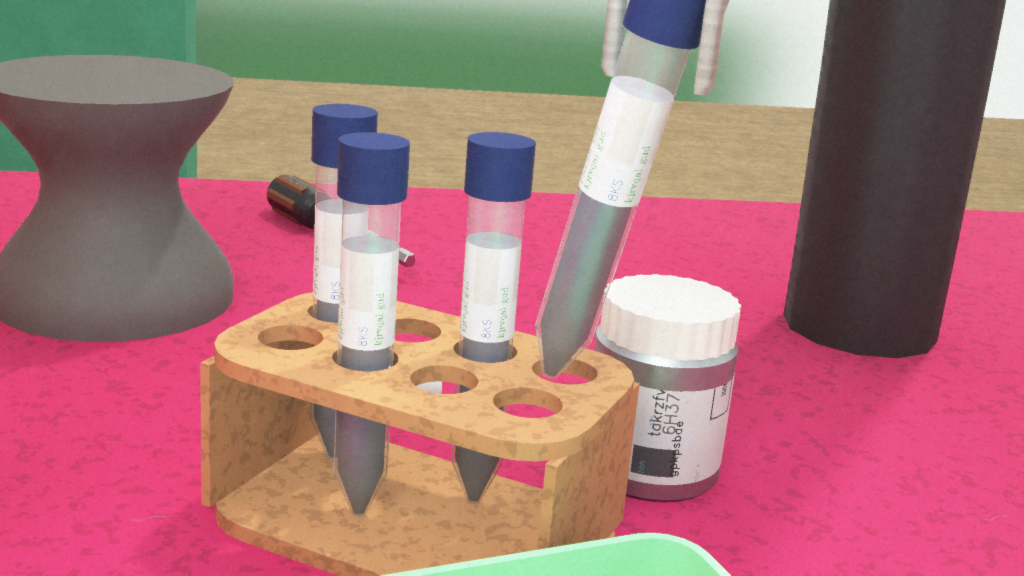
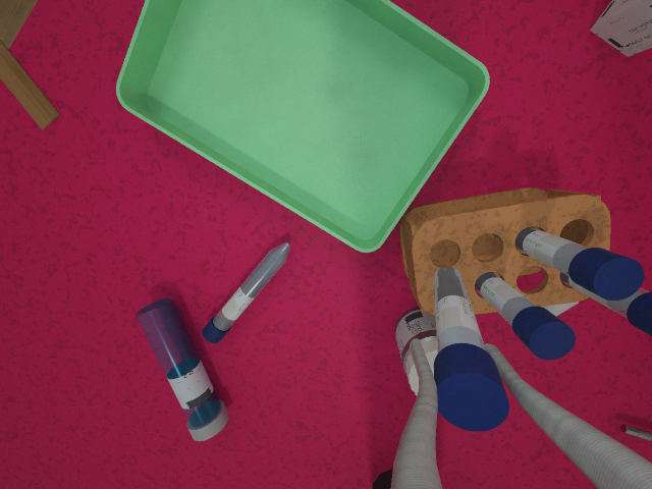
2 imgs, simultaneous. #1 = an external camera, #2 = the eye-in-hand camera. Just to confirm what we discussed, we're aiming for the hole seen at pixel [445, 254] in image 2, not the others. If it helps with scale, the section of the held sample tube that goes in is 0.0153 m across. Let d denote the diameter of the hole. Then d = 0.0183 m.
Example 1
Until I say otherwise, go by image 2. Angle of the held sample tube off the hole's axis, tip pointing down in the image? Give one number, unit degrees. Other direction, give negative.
0

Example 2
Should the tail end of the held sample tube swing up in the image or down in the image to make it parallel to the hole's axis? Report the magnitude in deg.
0°

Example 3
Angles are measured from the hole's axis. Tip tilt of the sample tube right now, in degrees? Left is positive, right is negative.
-13°

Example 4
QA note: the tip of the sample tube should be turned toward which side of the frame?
Left

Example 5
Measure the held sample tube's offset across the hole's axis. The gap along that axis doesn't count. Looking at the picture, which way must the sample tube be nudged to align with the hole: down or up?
Up

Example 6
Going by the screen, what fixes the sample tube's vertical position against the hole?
Bring it higher
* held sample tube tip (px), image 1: (549, 375)
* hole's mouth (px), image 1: (527, 402)
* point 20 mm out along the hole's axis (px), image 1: (534, 331)
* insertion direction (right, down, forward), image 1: [-0.08, 0.94, 0.34]
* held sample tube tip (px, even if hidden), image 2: (446, 271)
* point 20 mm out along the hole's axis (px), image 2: (456, 264)
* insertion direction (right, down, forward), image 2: [0.08, -0.26, 0.96]
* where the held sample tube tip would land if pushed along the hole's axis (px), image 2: (444, 269)
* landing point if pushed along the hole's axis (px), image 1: (548, 390)
